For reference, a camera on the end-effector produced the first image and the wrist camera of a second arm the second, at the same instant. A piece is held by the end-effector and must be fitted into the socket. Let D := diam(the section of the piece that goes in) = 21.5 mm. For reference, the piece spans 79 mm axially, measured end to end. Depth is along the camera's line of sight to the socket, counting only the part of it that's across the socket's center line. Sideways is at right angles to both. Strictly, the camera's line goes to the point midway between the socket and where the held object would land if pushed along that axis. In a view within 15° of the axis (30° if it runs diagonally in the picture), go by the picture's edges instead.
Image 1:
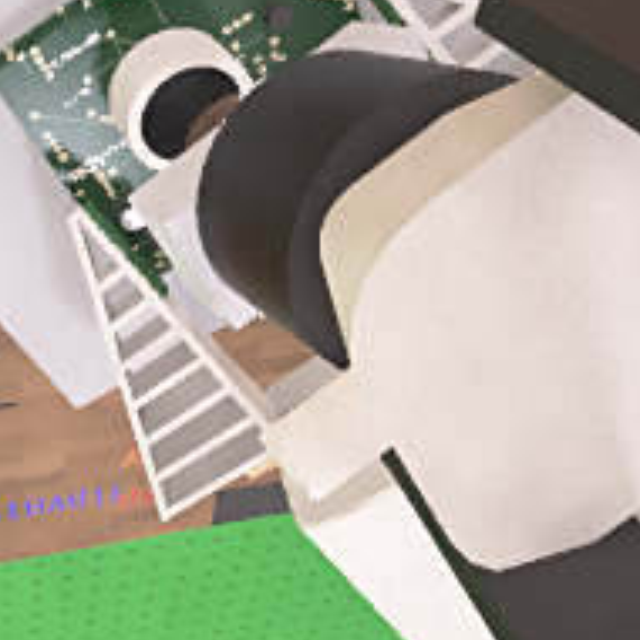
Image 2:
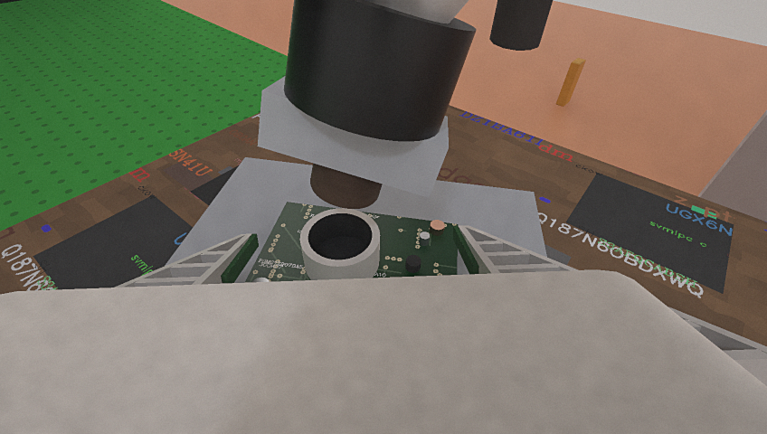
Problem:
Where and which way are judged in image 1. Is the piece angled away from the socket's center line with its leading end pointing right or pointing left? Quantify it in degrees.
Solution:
13 degrees left

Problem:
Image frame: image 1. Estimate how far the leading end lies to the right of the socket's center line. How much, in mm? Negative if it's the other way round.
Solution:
2.1

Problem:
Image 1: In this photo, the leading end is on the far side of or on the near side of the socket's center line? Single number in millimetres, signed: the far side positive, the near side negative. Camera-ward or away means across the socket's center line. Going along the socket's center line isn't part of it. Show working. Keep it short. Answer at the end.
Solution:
Image 1: leading end at [234, 149], socket at [190, 115]
Image 2: leading end at [344, 189], socket at [340, 235]
Let g be the gap along the axis, d the offset away from image 1's camera, and s the offset to the right in image 1
s ≈ 2.1 mm
In image 1 it looks 10.2 mm out along the axis: 0.58 g + 0.81 d - 0.01 s = 10.2
In image 2 it looks 13.9 mm out along the axis: 0.69 g - 0.72 d - 0.1 s = 13.9
Solving: g = 19.2 mm, d = -1.2 mm
Answer: -1.2

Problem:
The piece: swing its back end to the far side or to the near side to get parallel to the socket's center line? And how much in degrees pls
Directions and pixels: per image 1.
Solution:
9 degrees to the far side
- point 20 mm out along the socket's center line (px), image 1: [229, 163]
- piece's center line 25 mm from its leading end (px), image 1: [312, 183]
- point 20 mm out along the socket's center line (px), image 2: [337, 190]
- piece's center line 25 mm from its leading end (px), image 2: [362, 113]
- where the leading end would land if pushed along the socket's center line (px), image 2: [346, 232]
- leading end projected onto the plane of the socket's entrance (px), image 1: [195, 104]

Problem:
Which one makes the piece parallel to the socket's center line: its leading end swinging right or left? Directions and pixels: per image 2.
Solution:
right
